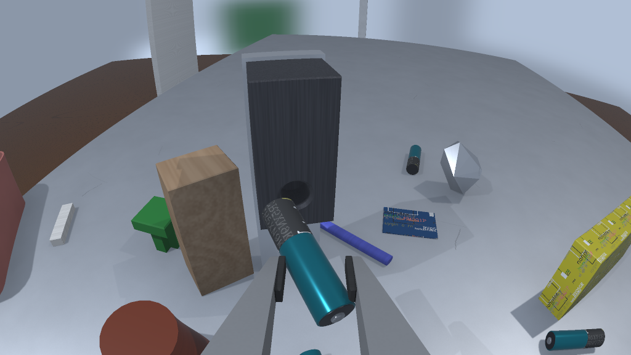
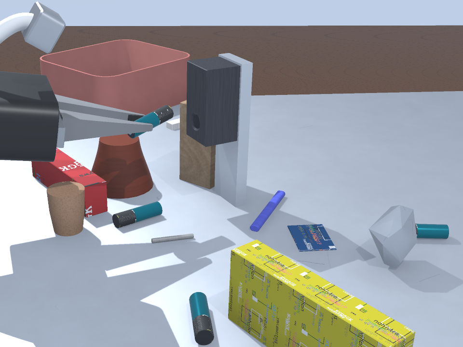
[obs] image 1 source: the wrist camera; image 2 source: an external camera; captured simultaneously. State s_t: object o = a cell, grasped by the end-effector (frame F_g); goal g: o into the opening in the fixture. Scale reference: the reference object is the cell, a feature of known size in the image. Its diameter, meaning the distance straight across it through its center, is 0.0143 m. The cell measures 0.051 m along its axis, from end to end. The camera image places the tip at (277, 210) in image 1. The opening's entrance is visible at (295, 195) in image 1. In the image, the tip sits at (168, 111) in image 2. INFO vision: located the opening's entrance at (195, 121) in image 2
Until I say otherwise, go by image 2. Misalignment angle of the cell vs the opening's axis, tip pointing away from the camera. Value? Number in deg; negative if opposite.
10
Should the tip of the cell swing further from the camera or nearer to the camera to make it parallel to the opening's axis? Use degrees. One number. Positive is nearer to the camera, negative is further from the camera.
10
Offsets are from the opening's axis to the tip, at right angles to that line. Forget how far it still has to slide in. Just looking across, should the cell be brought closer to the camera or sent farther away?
closer
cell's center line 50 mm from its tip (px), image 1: (337, 316)
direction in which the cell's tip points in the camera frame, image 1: [-0.44, -0.63, 0.63]
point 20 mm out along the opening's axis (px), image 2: (177, 124)
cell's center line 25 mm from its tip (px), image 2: (149, 121)
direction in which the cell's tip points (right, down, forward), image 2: [0.67, -0.44, 0.60]
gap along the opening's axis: 23.8 mm
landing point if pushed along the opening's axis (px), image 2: (189, 108)
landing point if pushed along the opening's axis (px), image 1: (271, 178)
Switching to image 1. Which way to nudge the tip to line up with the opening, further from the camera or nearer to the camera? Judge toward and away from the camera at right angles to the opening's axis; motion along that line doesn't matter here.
further
